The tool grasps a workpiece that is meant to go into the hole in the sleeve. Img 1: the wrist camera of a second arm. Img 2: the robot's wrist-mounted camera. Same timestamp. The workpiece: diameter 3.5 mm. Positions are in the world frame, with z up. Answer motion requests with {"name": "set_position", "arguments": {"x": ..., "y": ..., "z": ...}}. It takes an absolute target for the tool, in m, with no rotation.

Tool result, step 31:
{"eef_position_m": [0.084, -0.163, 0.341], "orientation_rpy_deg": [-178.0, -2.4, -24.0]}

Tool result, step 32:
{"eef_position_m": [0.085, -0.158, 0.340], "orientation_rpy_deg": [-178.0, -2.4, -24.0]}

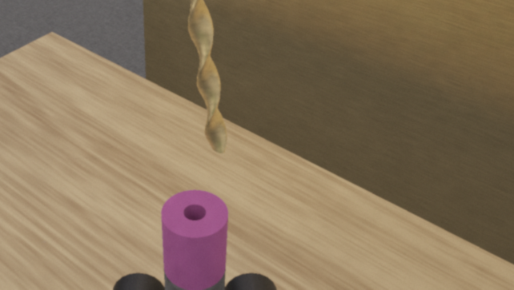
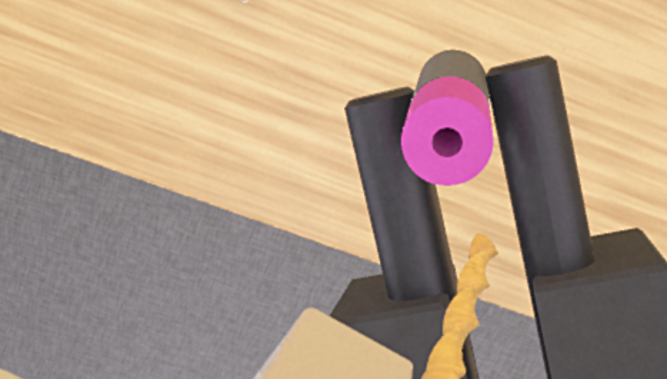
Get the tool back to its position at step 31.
{"name": "set_position", "arguments": {"x": 0.084, "y": -0.163, "z": 0.341}}
